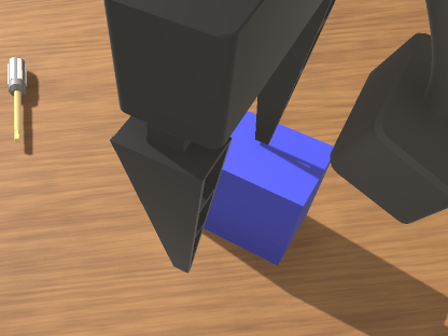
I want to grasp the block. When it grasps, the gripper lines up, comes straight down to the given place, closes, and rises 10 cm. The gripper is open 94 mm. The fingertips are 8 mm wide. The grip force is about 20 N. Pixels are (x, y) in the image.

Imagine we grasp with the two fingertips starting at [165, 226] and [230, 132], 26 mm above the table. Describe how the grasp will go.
It's held firmly, and lifts cleanly.
